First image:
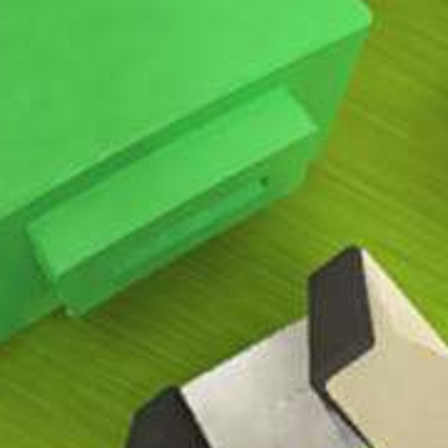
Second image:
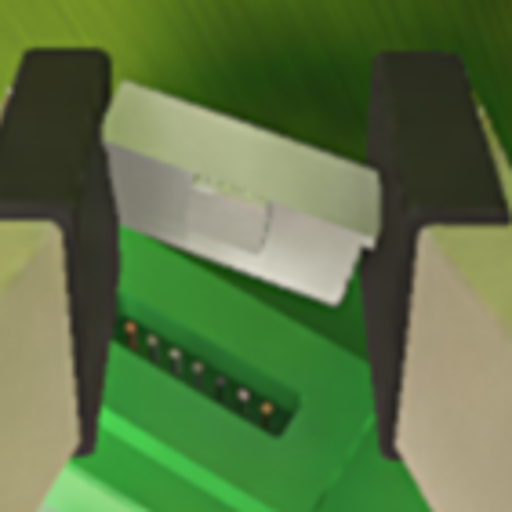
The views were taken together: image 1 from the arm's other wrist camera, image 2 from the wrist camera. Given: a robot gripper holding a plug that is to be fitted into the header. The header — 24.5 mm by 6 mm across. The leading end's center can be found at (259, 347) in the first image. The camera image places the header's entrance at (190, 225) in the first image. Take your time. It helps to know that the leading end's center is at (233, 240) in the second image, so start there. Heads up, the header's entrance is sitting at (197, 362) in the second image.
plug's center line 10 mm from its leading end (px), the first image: (295, 410)
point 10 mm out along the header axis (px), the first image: (230, 287)
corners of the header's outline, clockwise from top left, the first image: (108, 265), (270, 173), (266, 190), (111, 279)
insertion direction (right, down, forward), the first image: [-0.54, -0.84, 0.06]
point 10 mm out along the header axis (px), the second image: (197, 326)
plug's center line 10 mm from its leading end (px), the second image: (239, 200)
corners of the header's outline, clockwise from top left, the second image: (120, 287), (307, 396), (278, 441), (90, 328)
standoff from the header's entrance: 17.7 mm
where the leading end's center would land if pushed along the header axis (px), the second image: (229, 312)
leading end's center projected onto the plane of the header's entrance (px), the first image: (191, 242)
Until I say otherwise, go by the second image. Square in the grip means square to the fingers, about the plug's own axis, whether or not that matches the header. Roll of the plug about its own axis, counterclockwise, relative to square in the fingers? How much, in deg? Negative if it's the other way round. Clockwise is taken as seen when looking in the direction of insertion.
-19.8
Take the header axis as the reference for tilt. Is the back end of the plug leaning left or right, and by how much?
Right, 2.2°
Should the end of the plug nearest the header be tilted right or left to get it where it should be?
right
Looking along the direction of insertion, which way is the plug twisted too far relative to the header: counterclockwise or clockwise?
counterclockwise
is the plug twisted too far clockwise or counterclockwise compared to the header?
counterclockwise
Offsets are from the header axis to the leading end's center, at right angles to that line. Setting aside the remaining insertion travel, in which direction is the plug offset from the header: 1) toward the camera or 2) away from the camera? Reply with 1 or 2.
2
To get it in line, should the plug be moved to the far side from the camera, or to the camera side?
To the camera side, 6.2 mm.
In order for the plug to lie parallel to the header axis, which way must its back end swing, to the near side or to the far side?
far side
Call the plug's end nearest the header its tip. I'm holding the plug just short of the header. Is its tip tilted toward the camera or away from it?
Away from the camera.
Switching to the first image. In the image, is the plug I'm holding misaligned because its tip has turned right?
Yes
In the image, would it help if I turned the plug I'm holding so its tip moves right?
No
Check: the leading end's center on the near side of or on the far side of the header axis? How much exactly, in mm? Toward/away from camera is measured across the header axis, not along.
6.9 mm to the far side
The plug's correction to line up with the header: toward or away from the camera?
Toward
